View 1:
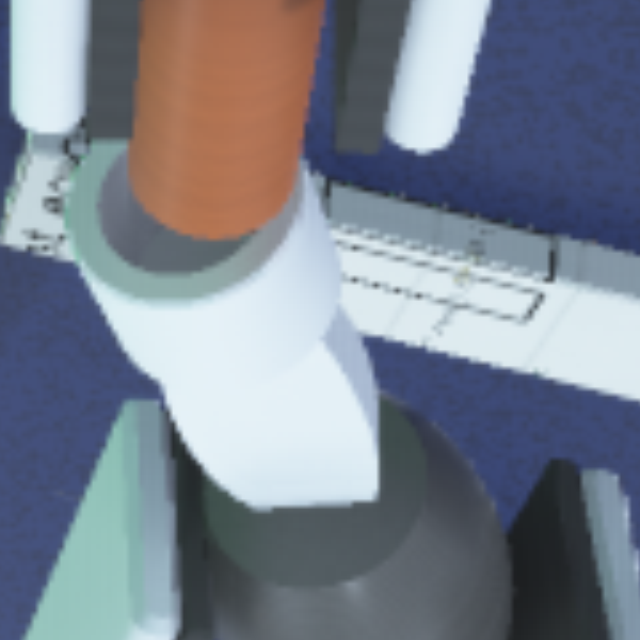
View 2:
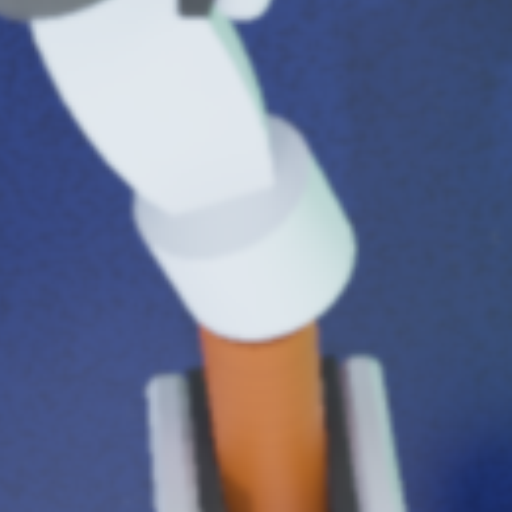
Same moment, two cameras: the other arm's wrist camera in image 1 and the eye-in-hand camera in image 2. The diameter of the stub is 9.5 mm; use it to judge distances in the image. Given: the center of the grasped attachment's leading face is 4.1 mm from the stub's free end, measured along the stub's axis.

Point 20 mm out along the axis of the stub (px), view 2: [237, 137]
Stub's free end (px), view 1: [211, 164]
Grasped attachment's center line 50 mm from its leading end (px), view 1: [342, 543]
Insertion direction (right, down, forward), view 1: [0.03, -0.48, -0.88]
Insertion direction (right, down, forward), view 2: [0.19, 0.68, 0.71]
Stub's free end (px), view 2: [255, 301]

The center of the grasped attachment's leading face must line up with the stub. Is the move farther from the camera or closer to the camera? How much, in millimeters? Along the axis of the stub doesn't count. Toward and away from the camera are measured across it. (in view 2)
Closer, 0.3 mm
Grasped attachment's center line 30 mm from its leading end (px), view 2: [126, 25]

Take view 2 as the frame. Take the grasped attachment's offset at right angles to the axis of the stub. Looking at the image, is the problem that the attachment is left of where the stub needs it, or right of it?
It's right of it.
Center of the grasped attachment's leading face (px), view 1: [183, 196]
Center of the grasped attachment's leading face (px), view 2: [268, 266]

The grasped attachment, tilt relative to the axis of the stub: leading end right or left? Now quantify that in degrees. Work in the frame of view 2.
Right, 16°

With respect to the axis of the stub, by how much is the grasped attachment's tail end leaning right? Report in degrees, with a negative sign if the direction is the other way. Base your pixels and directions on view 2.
-16
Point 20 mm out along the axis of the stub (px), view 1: [192, 330]
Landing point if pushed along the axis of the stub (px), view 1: [187, 159]
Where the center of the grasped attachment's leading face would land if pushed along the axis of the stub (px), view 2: [271, 297]

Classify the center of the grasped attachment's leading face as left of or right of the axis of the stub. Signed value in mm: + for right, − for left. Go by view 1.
-1.4

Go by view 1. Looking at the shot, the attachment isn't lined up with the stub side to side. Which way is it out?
Left

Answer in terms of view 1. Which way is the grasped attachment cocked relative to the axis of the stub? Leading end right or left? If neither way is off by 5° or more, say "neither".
Left
